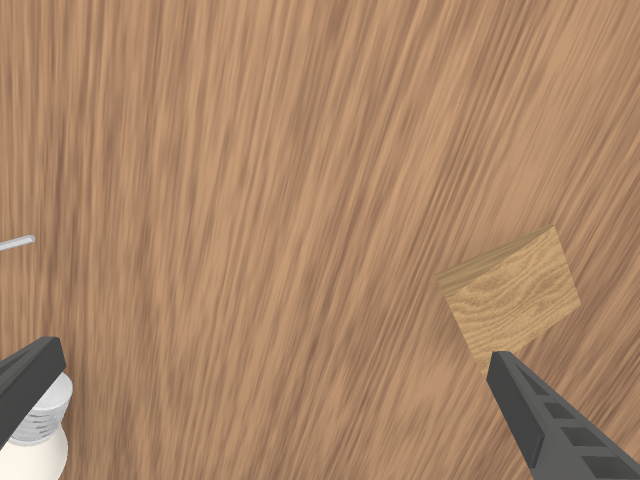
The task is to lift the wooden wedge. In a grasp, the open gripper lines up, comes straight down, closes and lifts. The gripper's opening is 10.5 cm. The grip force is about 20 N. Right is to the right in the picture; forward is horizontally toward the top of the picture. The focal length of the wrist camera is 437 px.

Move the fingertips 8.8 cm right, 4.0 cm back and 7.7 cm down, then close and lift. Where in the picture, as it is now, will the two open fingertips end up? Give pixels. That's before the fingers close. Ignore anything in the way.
(378, 317) and (615, 324)

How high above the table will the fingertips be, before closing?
1.9 cm

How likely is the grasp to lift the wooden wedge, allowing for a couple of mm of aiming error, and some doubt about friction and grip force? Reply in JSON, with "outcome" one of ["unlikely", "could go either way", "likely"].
{"outcome": "unlikely"}

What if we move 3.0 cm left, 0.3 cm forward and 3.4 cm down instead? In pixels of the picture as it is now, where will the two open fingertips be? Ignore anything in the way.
(26, 274) and (357, 285)

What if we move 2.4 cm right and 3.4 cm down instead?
(198, 284) and (528, 294)

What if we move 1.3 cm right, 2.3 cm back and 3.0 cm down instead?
(169, 352) and (487, 363)
